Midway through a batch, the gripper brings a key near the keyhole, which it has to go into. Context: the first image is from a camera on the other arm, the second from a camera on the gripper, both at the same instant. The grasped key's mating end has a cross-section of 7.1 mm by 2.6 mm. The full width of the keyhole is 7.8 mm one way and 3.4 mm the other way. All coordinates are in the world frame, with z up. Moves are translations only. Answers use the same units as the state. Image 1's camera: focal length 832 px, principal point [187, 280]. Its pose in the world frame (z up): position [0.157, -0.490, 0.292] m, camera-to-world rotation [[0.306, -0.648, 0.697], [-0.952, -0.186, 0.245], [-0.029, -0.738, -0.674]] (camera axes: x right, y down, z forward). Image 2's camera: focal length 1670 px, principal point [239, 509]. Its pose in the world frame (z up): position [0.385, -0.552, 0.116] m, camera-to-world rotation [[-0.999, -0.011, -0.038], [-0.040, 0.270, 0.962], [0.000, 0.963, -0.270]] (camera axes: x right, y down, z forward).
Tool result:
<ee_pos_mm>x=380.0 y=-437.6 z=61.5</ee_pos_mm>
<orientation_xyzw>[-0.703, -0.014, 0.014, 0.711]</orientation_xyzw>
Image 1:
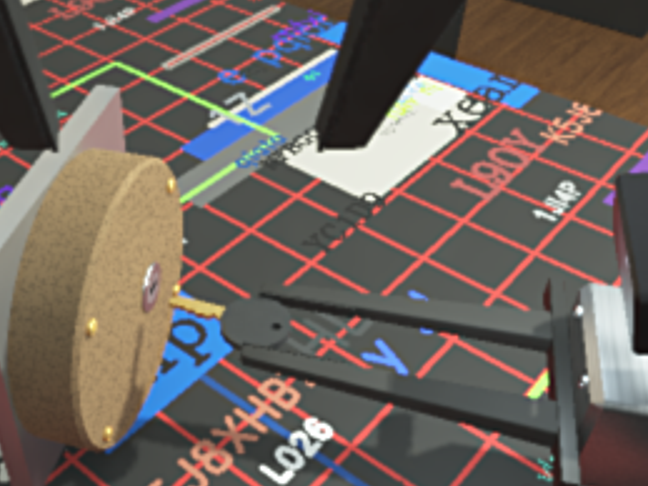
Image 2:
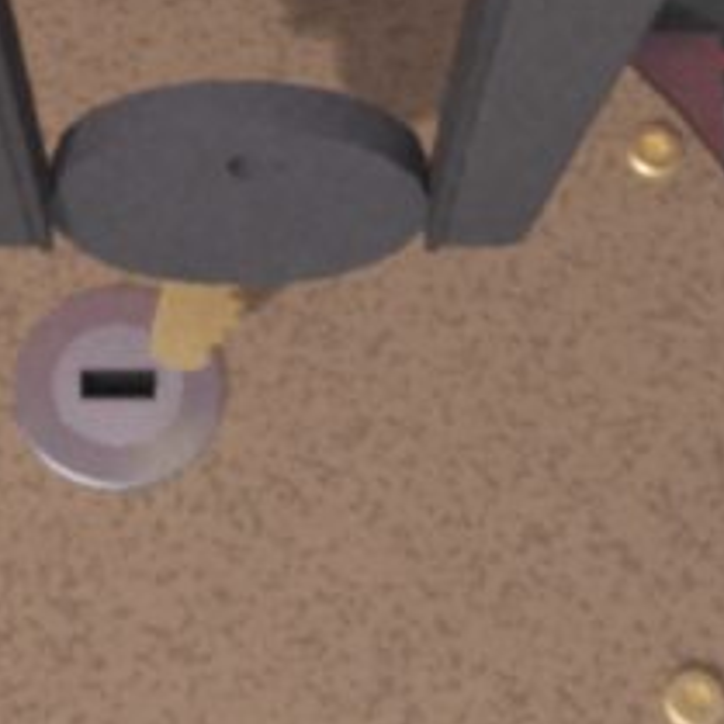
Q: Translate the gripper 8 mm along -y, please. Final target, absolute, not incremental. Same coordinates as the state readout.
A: x=380.0 y=-445.6 z=61.5
